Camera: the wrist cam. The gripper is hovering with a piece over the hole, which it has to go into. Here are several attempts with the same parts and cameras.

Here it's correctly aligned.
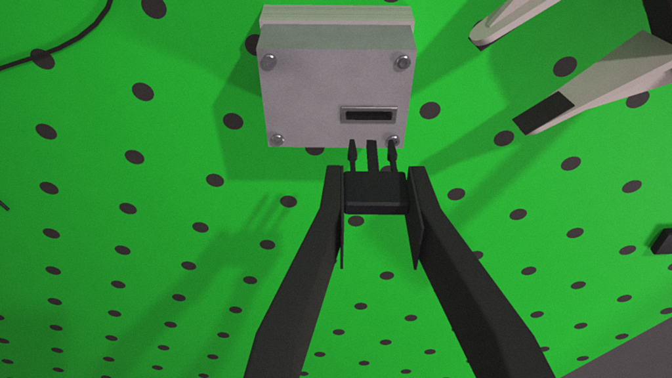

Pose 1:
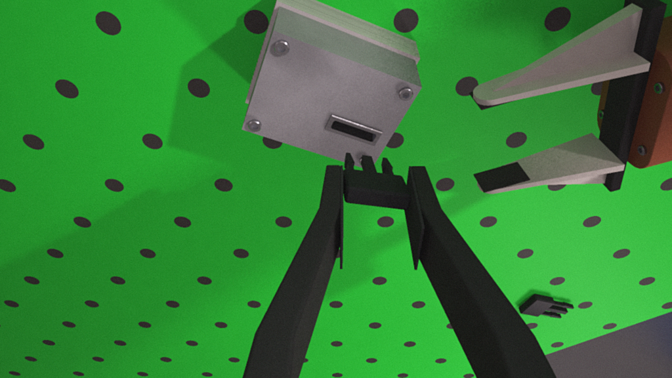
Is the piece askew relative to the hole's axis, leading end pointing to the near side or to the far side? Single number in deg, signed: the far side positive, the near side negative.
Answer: 18

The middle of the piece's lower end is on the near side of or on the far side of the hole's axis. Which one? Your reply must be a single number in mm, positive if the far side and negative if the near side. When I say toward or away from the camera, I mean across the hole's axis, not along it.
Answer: 3

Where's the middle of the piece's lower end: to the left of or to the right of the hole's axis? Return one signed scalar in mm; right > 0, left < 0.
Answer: 5

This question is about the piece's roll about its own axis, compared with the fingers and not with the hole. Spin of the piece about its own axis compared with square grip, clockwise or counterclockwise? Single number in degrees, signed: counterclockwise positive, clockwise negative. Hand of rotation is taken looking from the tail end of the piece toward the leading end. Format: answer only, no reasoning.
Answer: -9
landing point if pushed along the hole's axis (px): [364, 135]

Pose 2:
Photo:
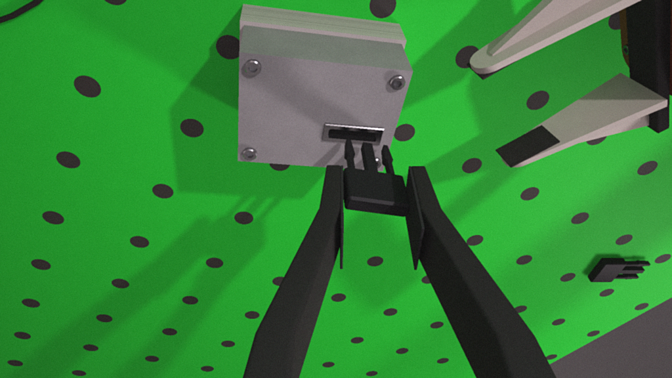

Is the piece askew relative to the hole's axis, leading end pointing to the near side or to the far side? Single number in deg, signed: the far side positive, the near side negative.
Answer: 3

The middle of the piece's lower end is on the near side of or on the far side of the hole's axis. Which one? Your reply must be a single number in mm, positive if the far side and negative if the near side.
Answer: 5

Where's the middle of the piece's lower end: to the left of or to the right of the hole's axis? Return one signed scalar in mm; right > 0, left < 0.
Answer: 5

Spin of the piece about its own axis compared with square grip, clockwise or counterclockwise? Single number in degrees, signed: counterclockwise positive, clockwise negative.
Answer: -13
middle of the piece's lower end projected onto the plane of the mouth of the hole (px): [365, 141]

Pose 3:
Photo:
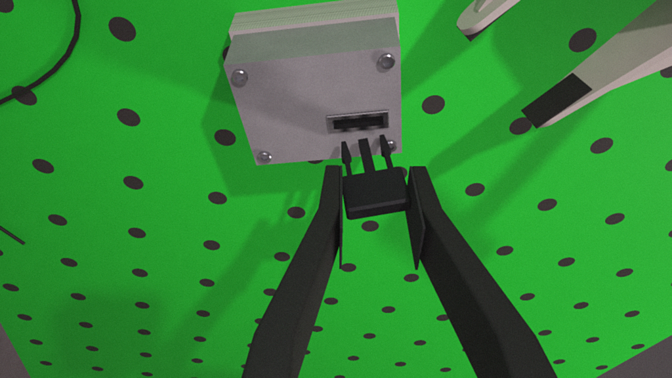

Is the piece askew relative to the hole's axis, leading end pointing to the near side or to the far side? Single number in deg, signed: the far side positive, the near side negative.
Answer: -1

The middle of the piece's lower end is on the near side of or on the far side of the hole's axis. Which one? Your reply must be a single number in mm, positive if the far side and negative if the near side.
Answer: 9

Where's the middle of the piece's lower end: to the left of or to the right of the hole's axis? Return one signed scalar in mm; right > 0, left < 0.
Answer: 2

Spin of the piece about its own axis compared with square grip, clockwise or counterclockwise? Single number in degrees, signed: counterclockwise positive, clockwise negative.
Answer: 8
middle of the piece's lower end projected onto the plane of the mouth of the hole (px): [362, 137]

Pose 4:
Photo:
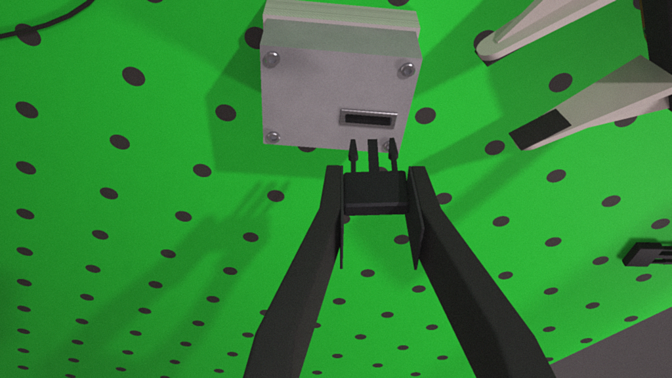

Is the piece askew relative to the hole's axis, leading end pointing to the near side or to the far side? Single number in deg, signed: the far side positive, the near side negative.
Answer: 1

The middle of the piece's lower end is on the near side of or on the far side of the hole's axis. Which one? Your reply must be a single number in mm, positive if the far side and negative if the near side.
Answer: -2

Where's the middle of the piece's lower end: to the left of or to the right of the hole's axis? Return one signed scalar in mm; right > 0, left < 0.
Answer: 1

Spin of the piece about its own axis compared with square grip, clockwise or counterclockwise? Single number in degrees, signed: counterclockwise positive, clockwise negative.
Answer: 4
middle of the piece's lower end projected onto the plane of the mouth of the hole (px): [370, 117]

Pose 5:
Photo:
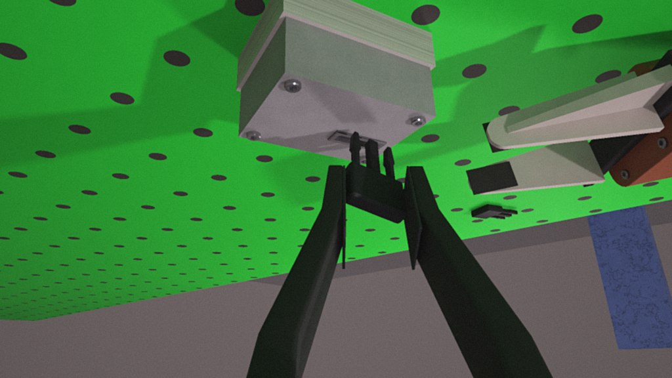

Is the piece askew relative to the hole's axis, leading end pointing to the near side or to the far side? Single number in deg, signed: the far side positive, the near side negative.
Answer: 25

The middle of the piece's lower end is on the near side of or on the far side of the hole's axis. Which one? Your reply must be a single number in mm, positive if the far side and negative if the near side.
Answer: -7

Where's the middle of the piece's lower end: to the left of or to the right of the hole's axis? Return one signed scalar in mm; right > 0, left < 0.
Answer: 6

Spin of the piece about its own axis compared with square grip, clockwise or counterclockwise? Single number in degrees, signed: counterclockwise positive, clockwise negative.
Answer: -29
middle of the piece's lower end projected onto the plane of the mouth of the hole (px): [370, 134]
